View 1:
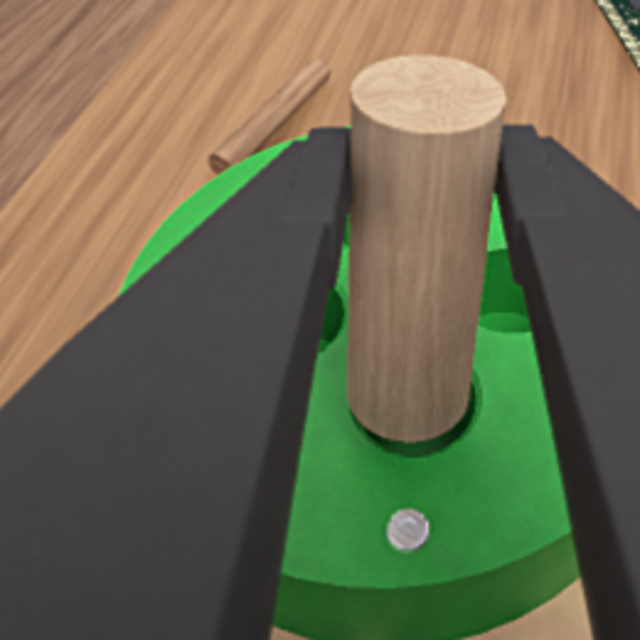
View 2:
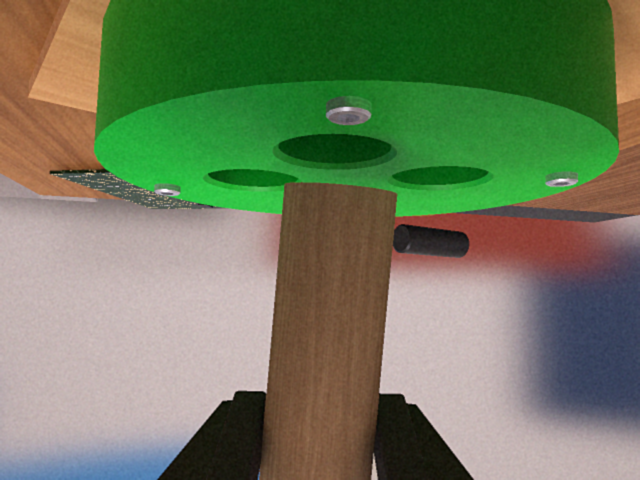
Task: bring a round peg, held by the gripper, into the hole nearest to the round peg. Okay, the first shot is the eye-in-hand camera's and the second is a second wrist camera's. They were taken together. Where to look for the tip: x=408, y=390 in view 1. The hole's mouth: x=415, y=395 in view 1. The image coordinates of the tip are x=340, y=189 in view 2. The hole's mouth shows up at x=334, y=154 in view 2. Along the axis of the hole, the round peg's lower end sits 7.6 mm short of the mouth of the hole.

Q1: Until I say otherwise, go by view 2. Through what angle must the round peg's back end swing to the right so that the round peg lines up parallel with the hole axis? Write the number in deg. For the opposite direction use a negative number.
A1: 4
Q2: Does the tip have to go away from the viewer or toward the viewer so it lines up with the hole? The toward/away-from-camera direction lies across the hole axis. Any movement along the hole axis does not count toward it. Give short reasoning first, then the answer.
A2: View 2: tip at x=340, y=189, hole at x=334, y=154
View 1: tip at x=408, y=390, hole at x=415, y=395
Let g be the gap along the axis, d the offset away from view 2's camera, and s the offset to the right in view 2
s ≈ 1.2 mm
In view 2 it looks 6.2 mm out along the axis: 0.96 g + 0.28 d = 6.2
In view 1 it looks 0.9 mm out along the axis: 0.55 g + 0.84 d - 0.01 s = 0.9
Solving: g = 7.6 mm, d = -3.9 mm
So: away
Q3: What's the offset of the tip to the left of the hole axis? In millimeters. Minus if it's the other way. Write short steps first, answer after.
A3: Tip at x=340, y=189, hole at x=334, y=154
Gap along the axis ≈ 7.6 mm
Pushed straight in, it lands at x=341, y=147
Its miss has a component of 6.7 px to the right
Scale that way ≈ 5.51 px/mm
Offset = 6.7 / 5.51 = 1.2 mm
So: -1.2
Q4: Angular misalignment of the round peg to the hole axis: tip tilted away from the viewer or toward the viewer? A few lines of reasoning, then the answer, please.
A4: If it were straight, the round peg would be seen about 78° from end-on
It's seen about 85° from end-on
Its back end leans 85 - 78 = 7° away from the viewer, so its tip points toward the viewer
So: toward
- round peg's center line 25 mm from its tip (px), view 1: x=416, y=274
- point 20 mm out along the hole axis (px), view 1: x=413, y=322
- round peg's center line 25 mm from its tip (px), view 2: x=328, y=330
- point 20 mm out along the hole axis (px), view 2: x=332, y=261
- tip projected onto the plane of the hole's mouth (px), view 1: x=409, y=416
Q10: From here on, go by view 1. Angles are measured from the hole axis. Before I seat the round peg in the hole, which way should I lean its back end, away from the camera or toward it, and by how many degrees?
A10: Toward the camera, by 7 degrees.
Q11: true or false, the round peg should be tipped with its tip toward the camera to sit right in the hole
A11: false
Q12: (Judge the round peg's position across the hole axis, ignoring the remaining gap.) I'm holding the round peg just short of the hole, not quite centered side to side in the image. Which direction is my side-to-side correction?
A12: Rightward.
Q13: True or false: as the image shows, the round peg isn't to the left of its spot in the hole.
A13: False
